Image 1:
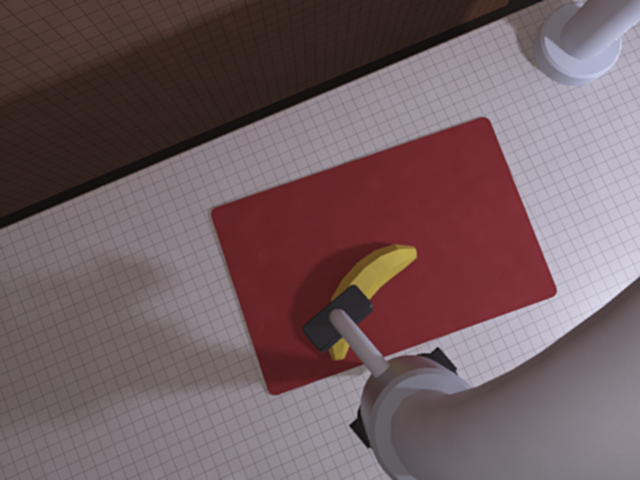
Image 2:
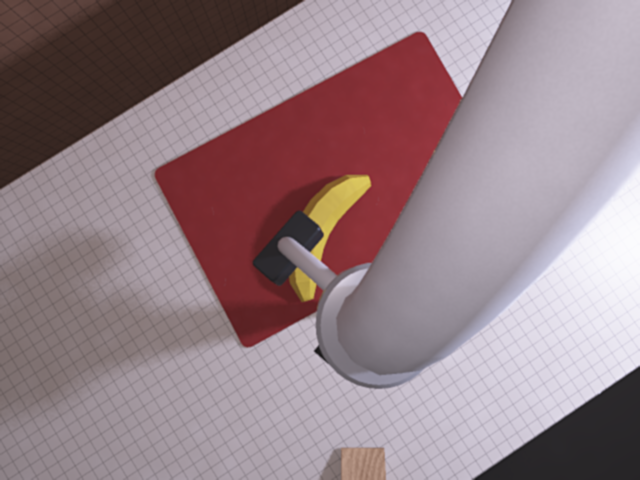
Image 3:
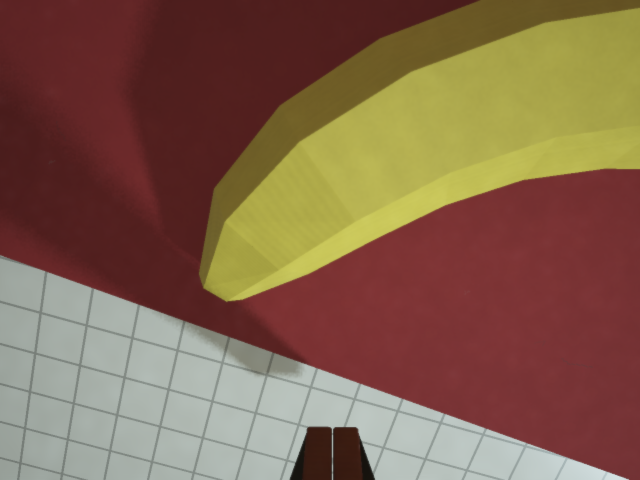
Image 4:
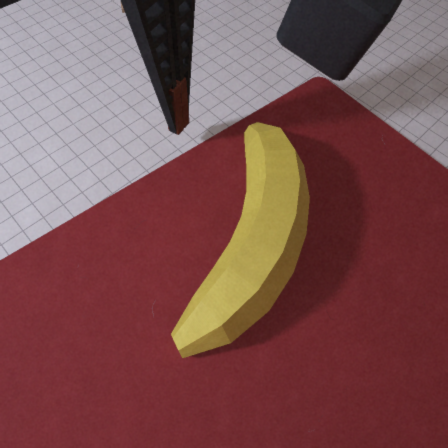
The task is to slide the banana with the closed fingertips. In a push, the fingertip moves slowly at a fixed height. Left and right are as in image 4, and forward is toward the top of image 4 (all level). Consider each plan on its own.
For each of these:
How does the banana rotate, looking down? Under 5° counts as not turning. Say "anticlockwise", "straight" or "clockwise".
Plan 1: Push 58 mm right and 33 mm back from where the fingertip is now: clockwise
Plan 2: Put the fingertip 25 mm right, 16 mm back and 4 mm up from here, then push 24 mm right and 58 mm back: clockwise
